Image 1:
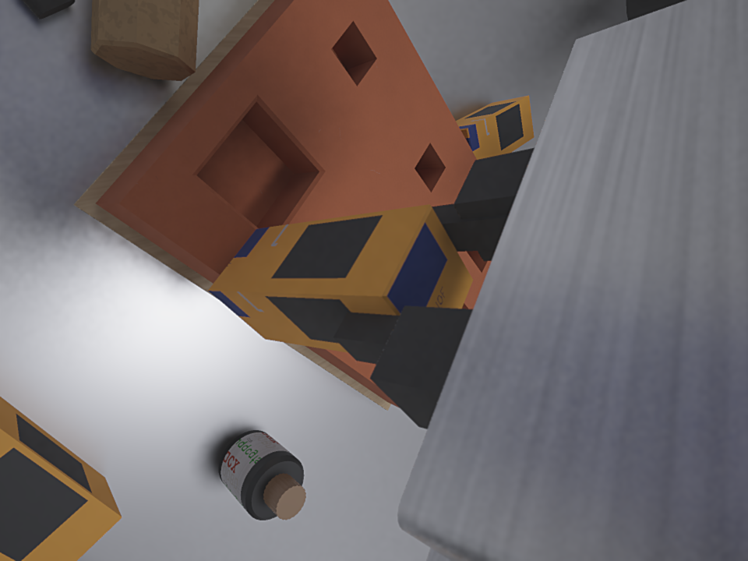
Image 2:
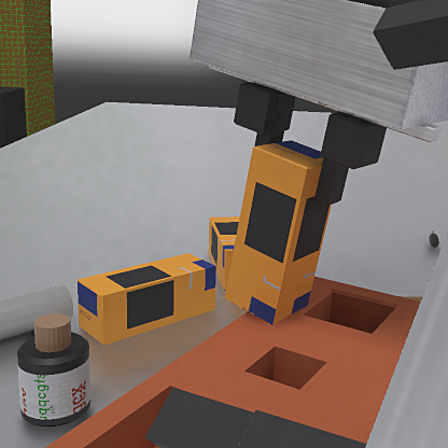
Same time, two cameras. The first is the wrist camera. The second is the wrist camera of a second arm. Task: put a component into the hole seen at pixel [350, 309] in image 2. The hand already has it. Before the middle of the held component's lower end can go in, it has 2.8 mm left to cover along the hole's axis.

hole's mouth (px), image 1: (266,173)
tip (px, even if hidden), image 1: (259,284)
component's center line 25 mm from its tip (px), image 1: (299,285)
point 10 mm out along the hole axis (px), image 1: (279,171)
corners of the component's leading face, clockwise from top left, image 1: (255,231), (301,280), (263,336), (209,290)
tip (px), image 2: (266,302)
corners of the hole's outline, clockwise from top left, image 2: (301,313), (332,289), (395,305), (370,331)
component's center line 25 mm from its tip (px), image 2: (275,259)
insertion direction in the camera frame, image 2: [-0.05, 0.97, 0.25]
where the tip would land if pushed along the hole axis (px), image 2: (266,307)
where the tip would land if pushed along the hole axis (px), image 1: (256,283)
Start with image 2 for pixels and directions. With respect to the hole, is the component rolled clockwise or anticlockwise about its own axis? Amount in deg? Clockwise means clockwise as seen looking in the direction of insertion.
7° clockwise
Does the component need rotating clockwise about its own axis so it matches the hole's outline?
no
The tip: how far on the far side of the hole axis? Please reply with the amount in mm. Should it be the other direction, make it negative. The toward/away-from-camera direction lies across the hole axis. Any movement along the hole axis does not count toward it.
-5.6
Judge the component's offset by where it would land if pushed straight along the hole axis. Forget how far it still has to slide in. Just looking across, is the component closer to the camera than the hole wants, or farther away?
closer
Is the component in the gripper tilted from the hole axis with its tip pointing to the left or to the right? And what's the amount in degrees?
9° left
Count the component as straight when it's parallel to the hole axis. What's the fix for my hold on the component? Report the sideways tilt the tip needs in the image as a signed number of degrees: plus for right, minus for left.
9°
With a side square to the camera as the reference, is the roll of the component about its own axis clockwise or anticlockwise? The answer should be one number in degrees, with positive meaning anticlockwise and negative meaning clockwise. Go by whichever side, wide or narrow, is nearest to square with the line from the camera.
-31
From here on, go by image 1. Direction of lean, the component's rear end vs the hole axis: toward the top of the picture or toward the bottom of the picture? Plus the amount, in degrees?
8° up
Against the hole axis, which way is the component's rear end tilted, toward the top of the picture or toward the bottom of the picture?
up
